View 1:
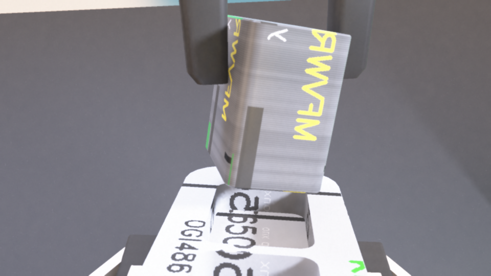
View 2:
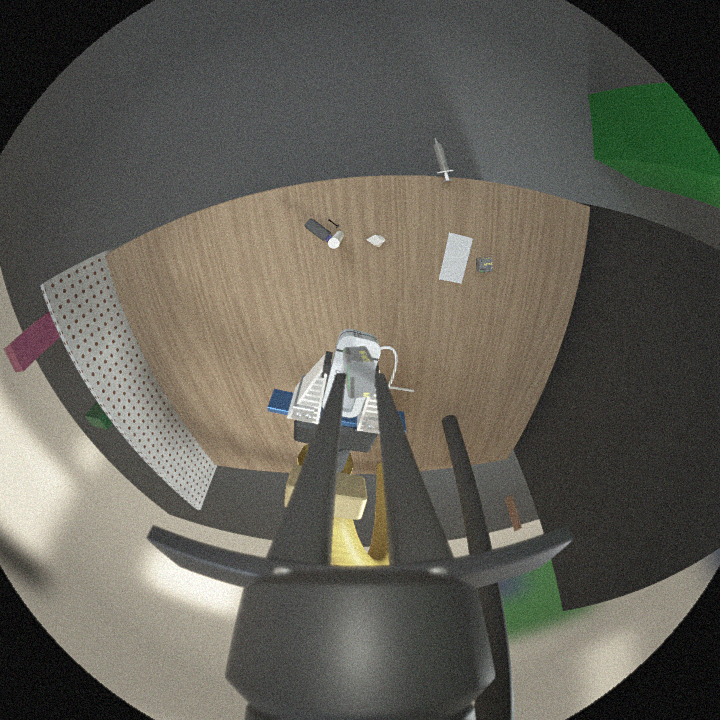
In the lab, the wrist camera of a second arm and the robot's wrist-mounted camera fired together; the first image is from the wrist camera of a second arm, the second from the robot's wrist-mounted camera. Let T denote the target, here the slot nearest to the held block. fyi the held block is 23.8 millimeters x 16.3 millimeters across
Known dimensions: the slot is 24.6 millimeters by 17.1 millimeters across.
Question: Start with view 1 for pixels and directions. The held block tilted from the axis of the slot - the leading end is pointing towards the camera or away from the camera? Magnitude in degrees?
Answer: Towards, 2°

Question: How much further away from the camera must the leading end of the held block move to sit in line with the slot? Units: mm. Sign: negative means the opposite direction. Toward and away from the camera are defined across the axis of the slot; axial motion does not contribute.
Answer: -6

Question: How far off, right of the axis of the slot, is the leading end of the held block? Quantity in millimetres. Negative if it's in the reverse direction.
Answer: -1

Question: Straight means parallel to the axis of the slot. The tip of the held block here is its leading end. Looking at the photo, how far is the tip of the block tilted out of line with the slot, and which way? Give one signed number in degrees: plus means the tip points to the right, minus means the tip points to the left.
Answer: -6°

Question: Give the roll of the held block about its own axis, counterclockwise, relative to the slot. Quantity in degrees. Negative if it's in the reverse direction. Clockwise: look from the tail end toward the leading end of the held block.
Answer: 16

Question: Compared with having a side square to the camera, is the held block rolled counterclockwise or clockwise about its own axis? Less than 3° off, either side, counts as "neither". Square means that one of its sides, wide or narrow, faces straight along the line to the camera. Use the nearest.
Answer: Counterclockwise
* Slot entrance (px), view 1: [260, 211]
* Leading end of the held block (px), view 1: [258, 167]
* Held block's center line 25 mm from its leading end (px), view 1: [281, 26]
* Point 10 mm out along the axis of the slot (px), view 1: [263, 155]
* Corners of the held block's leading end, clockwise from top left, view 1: [203, 144], [281, 151], [324, 194], [225, 188]
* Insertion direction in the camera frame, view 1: [-0.04, 0.96, 0.28]
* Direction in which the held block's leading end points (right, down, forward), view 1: [-0.15, 0.96, 0.24]
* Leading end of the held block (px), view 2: [355, 362]
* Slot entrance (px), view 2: [353, 367]
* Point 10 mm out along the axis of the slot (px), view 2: [354, 374]
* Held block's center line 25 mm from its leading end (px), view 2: [361, 380]
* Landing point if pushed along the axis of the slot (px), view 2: [355, 359]
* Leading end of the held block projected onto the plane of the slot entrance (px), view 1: [256, 196]

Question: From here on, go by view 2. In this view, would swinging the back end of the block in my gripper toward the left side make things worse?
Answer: No

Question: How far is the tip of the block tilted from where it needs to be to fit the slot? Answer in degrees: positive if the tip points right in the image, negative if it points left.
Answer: -7°
